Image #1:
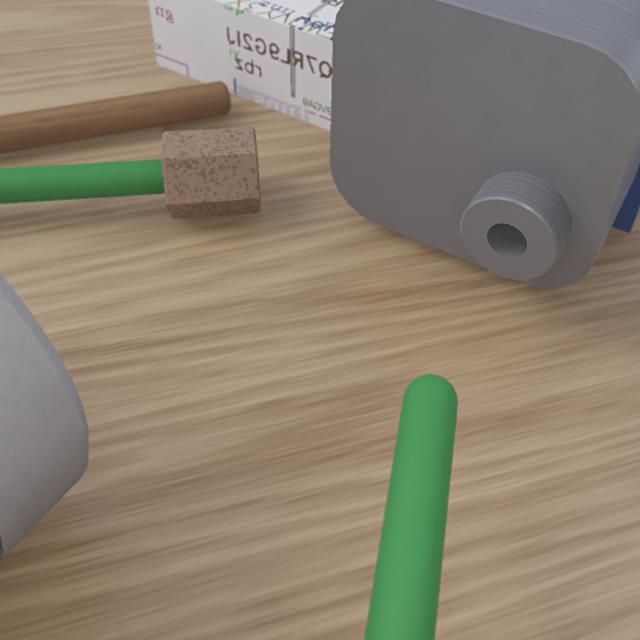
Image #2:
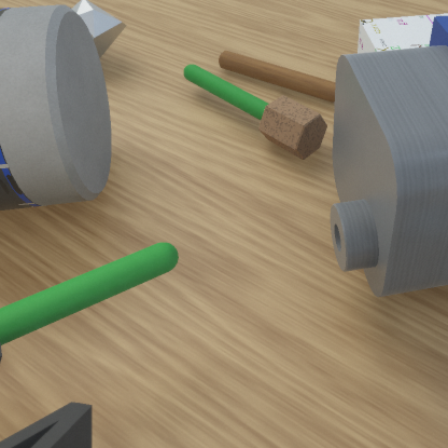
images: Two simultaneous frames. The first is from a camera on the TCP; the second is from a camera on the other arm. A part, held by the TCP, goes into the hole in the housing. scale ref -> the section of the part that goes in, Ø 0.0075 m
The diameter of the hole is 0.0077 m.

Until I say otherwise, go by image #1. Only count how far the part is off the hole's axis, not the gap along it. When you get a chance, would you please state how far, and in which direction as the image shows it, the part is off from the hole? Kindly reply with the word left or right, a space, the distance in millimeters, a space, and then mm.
right 1.6 mm
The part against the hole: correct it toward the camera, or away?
away
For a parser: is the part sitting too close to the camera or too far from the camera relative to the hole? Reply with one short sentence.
It is too close to the camera.
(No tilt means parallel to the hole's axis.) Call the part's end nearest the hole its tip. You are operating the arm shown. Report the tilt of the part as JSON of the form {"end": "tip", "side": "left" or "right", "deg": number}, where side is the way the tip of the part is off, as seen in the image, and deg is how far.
{"end": "tip", "side": "left", "deg": 19}
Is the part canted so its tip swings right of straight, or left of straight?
Left
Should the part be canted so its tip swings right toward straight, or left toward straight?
Right
